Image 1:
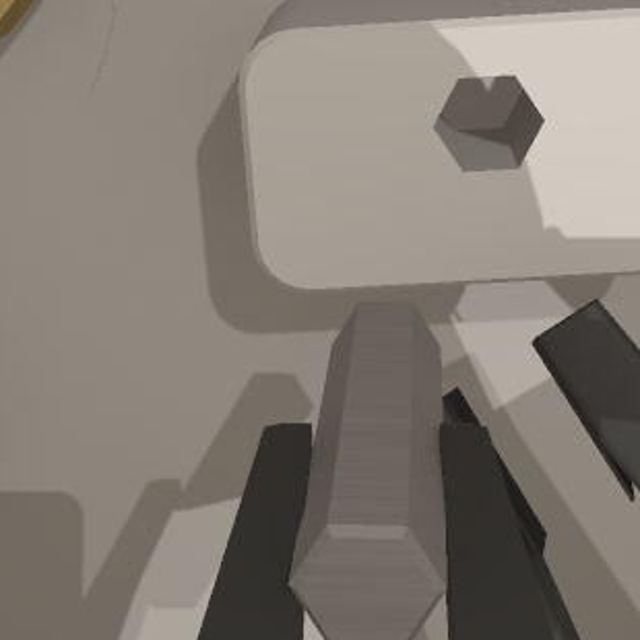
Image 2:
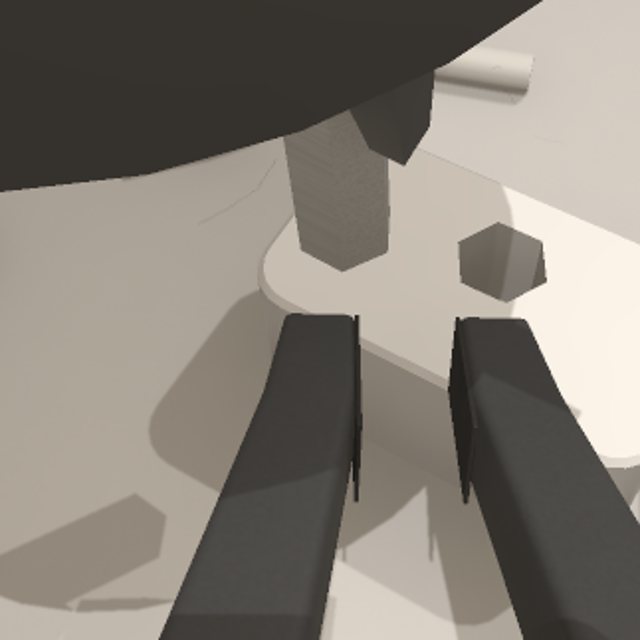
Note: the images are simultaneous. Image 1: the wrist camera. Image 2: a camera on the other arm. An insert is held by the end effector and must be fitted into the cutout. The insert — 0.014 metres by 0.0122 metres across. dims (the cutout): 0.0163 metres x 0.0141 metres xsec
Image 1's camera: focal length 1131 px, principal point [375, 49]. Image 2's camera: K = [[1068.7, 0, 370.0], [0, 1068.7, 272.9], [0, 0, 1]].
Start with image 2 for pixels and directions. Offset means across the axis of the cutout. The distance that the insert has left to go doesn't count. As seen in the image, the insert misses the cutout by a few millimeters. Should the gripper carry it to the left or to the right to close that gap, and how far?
To the right, 24 mm
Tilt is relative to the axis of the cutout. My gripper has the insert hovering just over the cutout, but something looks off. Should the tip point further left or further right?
Further left.
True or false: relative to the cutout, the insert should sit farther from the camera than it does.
True
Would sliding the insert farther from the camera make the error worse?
No
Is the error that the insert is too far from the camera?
No
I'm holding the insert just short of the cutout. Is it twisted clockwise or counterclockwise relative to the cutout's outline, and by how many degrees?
Clockwise, 4 degrees.
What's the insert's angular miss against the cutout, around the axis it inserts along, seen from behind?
4 degrees clockwise
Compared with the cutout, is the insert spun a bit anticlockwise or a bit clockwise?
clockwise
